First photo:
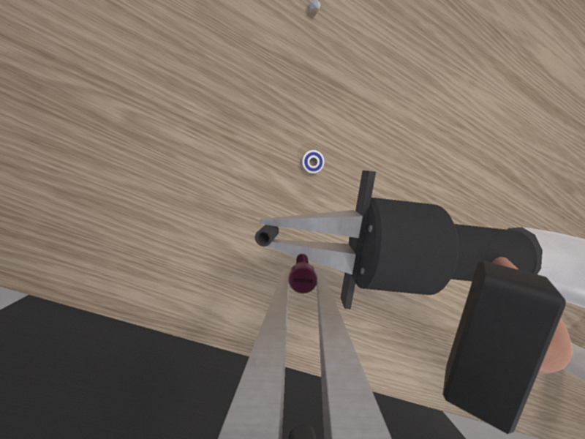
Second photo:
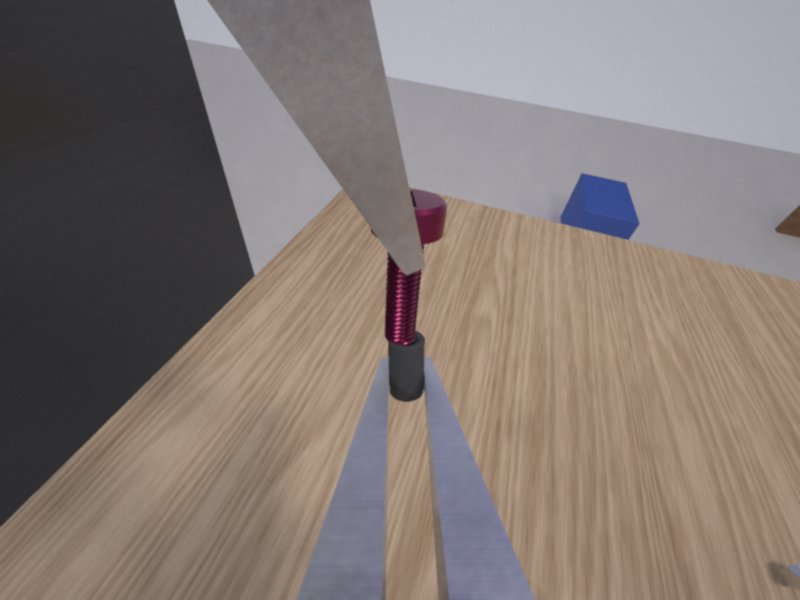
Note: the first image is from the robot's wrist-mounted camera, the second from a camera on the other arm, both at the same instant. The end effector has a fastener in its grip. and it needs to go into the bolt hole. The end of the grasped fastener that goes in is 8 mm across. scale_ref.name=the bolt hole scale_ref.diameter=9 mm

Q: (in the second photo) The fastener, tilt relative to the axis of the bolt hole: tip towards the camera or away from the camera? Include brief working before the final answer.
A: Tip at [399, 335]
10 mm back along its center line: [401, 303]
If it were straight, that would be at [399, 300]
The difference has a component of 2.5 px towards the camera
At about 1.84 px/mm, that's 2.5 / 1.84 = 1.4 mm
Its tail end leans asin(1.4 / 10) = 8° that way, so its tip points away from the camera
Answer: away

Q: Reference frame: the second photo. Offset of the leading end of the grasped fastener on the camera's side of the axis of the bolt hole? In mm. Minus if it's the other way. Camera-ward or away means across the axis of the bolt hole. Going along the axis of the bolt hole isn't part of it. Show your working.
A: The second photo: tip at [399, 335], bolt hole at [406, 338]
The first photo: tip at [302, 258], bolt hole at [263, 238]
Let g be the gap along the axis, d the offset away from the second photo's camera, and s the offset to the right in the second photo
s ≈ -2.0 mm
In the second photo it looks 0.6 mm out along the axis: 0.85 g + 0.53 d = 0.6
In the first photo it looks 27.8 mm across the axis (right is positive): -0.8 d - 0.6 s = 27.8
Solving: g = 21.4 mm, d = -33.2 mm
Answer: 33.2

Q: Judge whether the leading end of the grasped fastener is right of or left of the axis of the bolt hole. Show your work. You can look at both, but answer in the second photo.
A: Tip at [399, 335], bolt hole at [406, 338]
Gap along the axis ≈ 21.6 mm
Pushed straight in, it lands at [400, 401]
Its miss has a component of 6.1 px left
Scale that way ≈ 3.07 px/mm
Offset = 6.1 / 3.07 = 2.0 mm
Answer: left

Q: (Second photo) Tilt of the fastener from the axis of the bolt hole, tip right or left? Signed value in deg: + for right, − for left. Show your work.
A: Tip at [399, 335]
10 mm back along its center line: [401, 303]
If it were straight, that would be at [399, 300]
The difference has a component of 2.9 px right
At about 4.19 px/mm, that's 2.9 / 4.19 = 0.7 mm
Its tail end leans asin(0.7 / 10) = 4° that way, so its tip points left
Answer: -4
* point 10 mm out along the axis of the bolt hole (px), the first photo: [259, 242]
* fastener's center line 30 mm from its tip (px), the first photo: [302, 276]
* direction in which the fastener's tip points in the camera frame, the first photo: [0.03, -0.16, 0.99]
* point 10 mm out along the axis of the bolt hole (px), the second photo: [406, 314]
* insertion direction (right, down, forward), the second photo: [0.01, 0.90, 0.43]
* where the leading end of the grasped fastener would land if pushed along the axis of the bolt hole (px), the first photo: [305, 248]
